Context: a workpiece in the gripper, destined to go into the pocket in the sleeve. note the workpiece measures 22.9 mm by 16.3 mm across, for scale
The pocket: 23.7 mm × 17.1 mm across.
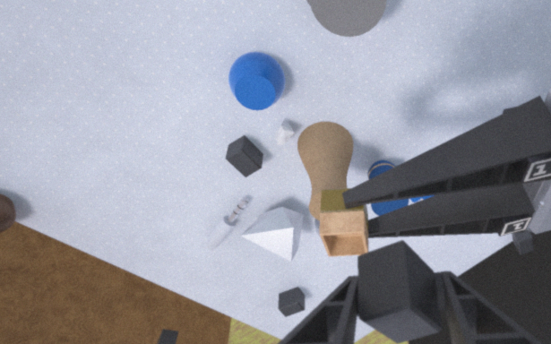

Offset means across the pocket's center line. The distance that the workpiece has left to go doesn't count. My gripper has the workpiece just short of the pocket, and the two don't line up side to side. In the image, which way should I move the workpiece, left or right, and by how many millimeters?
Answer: Left, 19.8 mm
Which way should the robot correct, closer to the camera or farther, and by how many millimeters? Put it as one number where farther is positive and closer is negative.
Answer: +57.7 mm
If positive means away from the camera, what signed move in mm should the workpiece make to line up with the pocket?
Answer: +57.7 mm
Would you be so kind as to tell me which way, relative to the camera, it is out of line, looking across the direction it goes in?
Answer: Toward the camera
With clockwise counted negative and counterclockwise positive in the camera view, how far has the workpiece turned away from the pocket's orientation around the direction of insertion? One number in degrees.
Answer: +25.5°
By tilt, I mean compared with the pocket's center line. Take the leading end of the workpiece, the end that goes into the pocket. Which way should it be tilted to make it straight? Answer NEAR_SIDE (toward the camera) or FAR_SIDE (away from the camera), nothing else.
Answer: NEAR_SIDE
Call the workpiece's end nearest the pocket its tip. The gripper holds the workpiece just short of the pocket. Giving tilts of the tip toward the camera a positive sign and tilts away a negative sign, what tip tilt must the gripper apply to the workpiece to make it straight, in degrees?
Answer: +9.0°
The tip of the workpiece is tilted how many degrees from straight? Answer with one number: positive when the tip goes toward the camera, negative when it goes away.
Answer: -9.0°
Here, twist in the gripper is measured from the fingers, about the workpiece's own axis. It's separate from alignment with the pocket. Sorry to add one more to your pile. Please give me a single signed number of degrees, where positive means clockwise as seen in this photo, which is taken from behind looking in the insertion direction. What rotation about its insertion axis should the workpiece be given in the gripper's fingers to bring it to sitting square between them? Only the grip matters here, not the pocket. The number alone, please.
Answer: 25.8
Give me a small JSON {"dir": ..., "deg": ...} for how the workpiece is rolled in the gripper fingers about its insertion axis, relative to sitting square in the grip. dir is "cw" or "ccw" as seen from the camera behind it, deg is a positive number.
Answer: {"dir": "ccw", "deg": 25.8}
